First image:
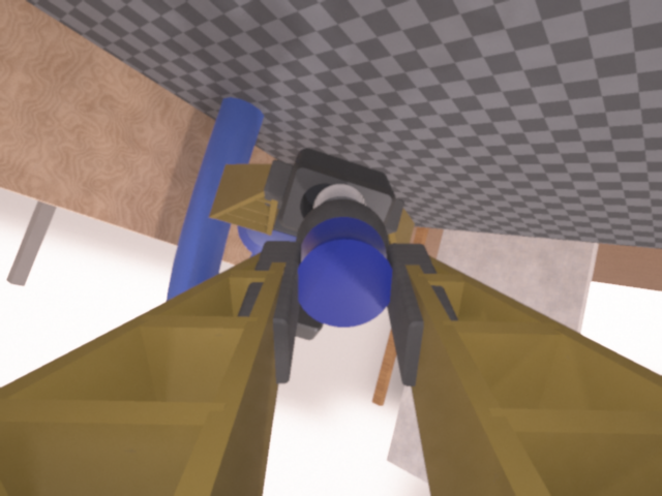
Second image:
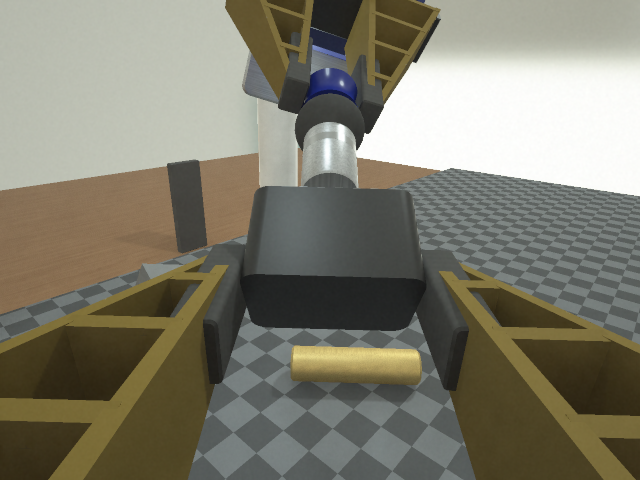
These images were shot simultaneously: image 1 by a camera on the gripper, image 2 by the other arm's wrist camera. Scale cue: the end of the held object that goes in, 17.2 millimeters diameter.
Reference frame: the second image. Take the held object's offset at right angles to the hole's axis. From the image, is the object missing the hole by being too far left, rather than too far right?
No
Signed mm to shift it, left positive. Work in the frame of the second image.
4 mm
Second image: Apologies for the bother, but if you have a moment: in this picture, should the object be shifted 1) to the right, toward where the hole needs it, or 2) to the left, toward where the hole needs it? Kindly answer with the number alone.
2
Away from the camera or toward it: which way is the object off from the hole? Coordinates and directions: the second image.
away
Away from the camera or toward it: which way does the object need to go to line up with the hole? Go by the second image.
toward
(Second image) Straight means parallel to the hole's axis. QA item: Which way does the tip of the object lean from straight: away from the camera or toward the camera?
The tip leans 2° toward the camera.
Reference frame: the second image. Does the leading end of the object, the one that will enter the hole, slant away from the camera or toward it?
toward
